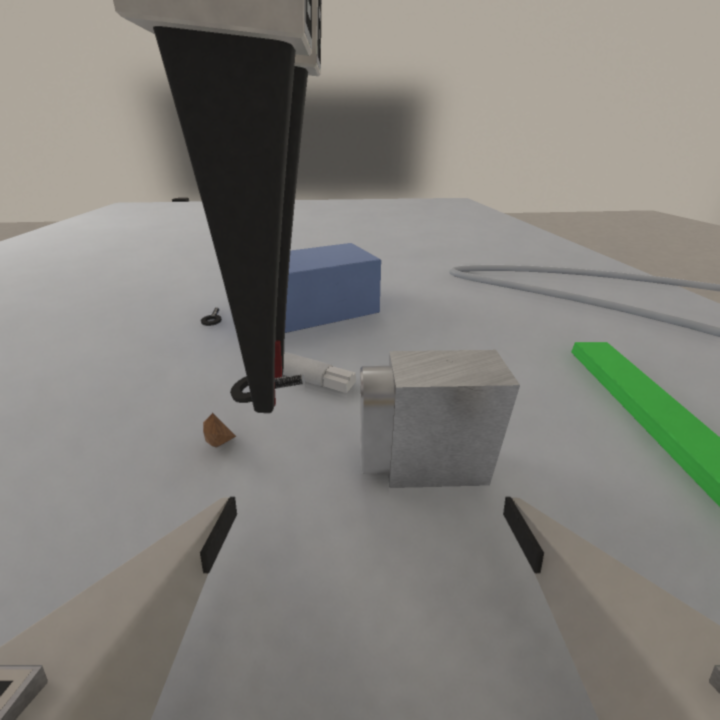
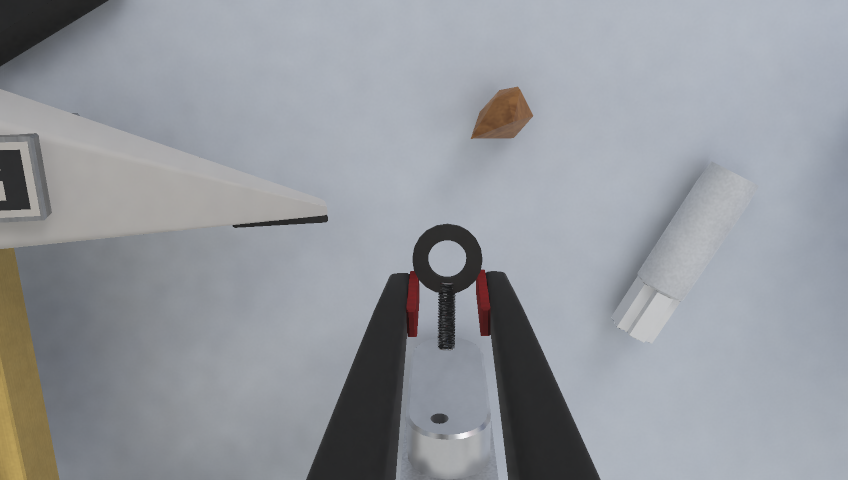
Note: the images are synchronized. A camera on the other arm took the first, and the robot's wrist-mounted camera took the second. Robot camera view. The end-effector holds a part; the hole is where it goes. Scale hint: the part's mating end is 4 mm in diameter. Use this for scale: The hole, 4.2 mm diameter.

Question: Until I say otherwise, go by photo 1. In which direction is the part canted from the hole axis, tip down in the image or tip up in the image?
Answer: Up

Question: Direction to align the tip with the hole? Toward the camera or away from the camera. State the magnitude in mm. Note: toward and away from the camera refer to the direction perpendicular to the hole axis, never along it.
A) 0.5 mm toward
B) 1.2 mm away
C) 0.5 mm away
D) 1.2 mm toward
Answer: B

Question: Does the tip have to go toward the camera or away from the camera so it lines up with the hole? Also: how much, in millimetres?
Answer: Away, 1.2 mm

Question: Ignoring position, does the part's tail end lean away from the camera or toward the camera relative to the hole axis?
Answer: Away
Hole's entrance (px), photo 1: (360, 390)
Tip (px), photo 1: (303, 378)
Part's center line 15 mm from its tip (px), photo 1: (264, 385)
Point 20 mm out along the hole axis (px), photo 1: (306, 391)
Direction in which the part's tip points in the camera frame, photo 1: [0.98, -0.17, -0.09]
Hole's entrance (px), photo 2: (439, 418)
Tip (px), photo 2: (446, 348)
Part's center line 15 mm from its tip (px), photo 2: (447, 281)
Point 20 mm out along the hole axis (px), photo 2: (438, 342)
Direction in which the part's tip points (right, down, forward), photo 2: [-0.01, 0.99, 0.12]
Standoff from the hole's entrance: 20.9 mm
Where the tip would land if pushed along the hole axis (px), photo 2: (447, 429)
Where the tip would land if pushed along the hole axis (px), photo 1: (360, 378)
